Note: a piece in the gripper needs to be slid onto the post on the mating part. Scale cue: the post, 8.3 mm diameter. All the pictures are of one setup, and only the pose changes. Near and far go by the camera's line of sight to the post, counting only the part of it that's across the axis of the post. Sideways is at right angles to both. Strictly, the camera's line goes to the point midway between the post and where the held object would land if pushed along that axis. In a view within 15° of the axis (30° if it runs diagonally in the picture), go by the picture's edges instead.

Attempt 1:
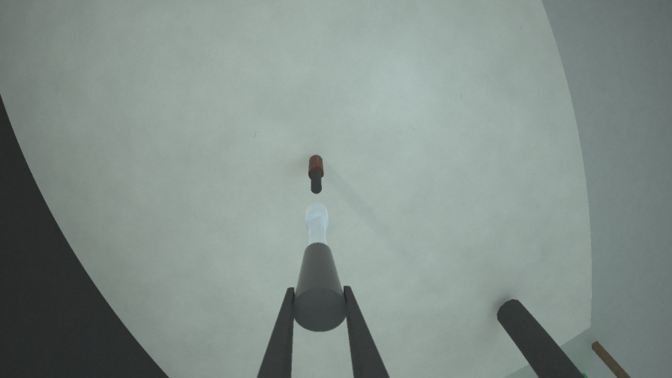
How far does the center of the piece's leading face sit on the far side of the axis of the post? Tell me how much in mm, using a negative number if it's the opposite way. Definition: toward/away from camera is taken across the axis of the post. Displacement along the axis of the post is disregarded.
+2
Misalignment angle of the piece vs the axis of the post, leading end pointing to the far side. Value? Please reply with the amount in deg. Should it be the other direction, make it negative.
+2
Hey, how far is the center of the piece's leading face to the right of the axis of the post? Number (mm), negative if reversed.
0
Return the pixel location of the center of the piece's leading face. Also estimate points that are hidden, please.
(316, 212)
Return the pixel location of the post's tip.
(316, 188)
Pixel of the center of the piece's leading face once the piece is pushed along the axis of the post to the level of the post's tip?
(316, 191)

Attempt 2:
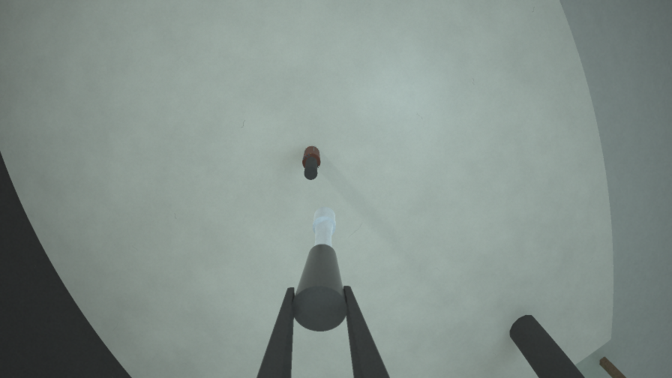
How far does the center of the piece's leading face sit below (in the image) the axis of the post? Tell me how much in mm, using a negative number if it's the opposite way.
+27
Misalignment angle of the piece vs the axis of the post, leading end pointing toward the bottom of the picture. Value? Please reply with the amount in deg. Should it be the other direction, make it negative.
0
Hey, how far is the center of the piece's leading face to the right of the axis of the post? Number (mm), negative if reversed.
+8
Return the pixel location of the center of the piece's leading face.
(324, 216)
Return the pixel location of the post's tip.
(310, 173)
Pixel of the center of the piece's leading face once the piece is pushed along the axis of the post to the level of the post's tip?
(324, 215)

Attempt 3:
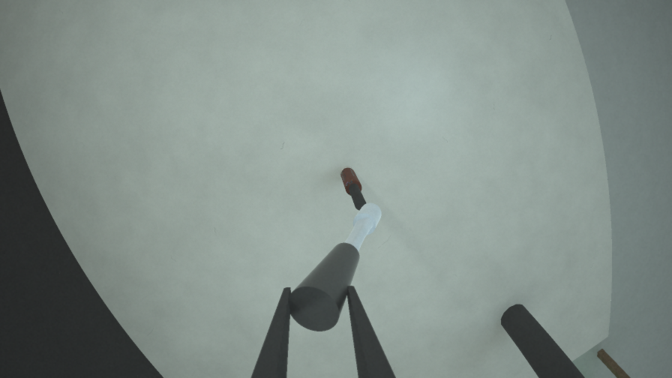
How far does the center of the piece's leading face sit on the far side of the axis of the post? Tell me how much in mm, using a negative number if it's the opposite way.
-2
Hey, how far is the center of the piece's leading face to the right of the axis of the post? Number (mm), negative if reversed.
+4
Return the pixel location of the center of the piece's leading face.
(370, 213)
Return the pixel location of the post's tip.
(360, 204)
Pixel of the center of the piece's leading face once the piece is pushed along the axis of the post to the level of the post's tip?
(364, 199)

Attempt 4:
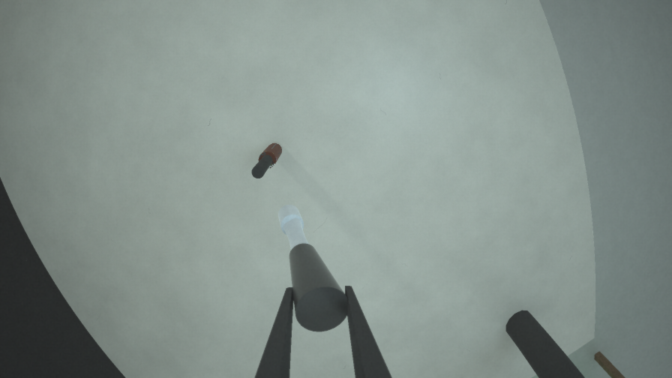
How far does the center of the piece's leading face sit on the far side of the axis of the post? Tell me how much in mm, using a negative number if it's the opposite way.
+14
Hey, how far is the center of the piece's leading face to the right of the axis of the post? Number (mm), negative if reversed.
+29
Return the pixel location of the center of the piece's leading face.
(288, 214)
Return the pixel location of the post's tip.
(257, 172)
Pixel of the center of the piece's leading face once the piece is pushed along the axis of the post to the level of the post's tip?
(289, 209)

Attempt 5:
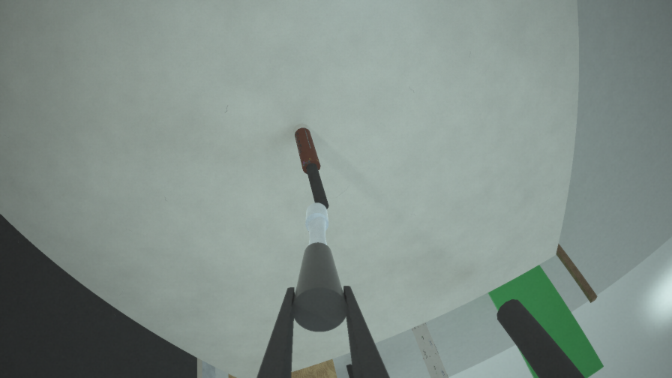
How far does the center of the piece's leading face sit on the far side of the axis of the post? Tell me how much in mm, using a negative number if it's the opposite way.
-2
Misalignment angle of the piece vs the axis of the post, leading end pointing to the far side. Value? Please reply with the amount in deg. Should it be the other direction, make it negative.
+25
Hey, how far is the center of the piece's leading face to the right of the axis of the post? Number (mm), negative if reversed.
-5
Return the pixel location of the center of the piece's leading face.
(316, 212)
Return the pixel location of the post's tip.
(322, 206)
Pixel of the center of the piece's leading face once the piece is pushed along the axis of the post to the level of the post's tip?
(315, 206)
